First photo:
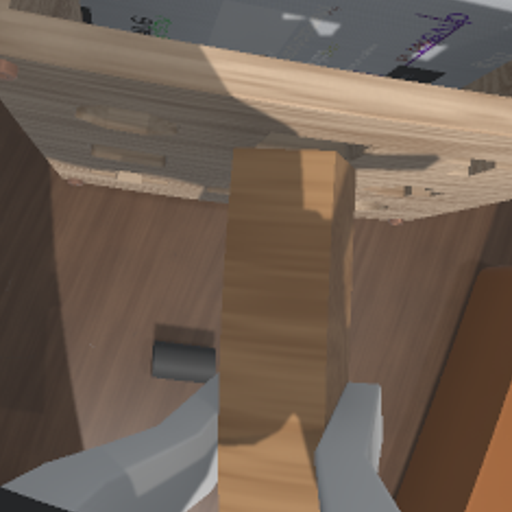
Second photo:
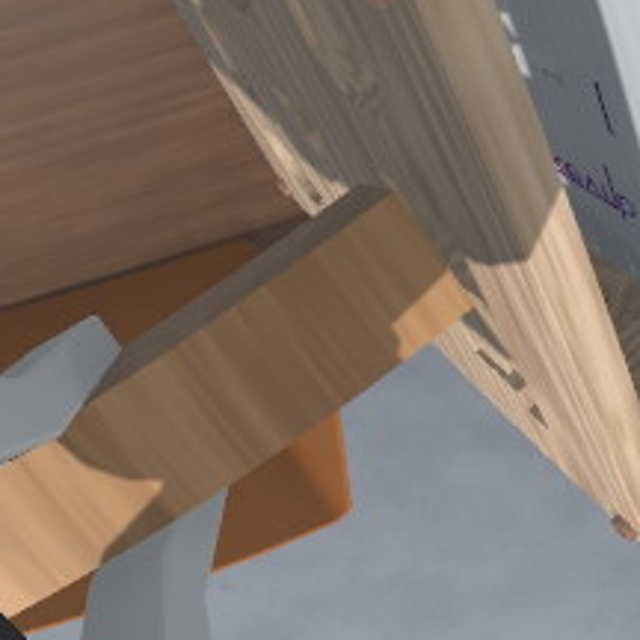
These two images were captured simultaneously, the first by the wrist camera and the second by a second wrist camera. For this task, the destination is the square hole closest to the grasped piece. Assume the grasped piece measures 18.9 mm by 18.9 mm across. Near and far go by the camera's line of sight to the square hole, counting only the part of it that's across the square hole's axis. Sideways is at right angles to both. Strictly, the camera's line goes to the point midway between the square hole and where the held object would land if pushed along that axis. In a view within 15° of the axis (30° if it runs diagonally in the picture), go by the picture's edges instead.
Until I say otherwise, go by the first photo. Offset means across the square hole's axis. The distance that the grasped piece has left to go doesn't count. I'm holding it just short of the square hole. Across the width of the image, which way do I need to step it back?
To the right.
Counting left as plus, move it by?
-2.5 mm
